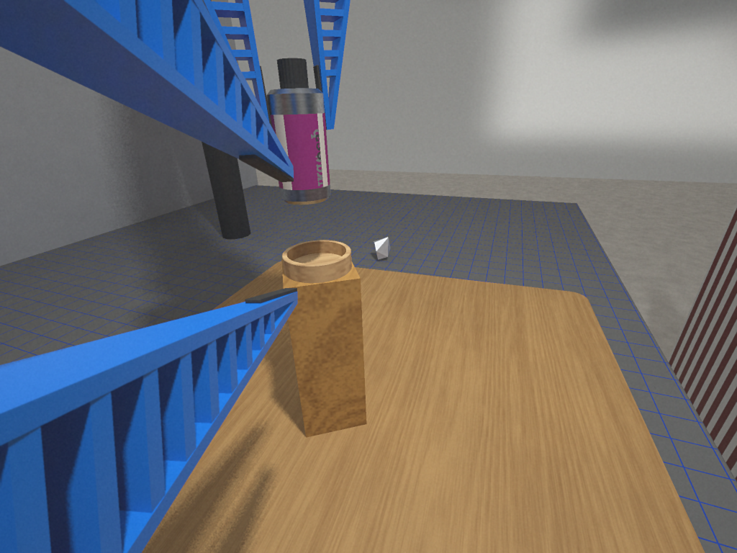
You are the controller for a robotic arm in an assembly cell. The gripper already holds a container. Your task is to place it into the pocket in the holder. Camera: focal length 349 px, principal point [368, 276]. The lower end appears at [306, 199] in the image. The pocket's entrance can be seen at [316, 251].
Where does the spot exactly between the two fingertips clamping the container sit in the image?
[298, 132]
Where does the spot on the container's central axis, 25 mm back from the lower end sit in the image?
[301, 150]
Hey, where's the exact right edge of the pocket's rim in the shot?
[346, 249]
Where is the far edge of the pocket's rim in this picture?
[315, 241]
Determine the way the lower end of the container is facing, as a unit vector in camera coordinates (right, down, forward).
[0.03, 0.90, 0.44]
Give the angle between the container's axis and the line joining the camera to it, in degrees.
77.0
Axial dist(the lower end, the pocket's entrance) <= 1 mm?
No
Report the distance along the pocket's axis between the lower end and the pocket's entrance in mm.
31 mm
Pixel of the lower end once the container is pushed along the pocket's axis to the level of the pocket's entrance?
[312, 252]
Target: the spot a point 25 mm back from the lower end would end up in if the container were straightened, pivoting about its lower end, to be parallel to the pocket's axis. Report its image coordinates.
[301, 150]
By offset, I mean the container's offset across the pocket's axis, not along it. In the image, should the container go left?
No
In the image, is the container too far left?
Yes
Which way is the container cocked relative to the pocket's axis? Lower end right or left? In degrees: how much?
0.0°
